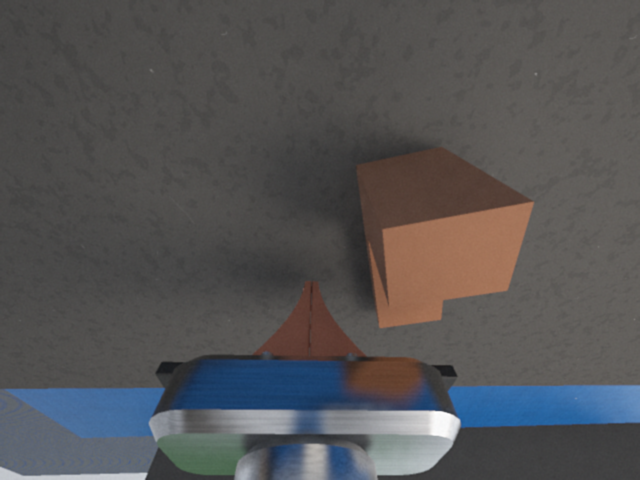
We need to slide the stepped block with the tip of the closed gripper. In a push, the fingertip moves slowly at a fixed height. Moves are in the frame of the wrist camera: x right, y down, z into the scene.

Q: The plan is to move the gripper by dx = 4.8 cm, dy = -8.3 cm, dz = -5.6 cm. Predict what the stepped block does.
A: It slides, and turns clockwise by about 50° (seen from above).

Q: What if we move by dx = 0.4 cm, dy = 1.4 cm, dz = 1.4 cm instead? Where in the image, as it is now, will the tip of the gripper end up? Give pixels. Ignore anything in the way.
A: (317, 298)
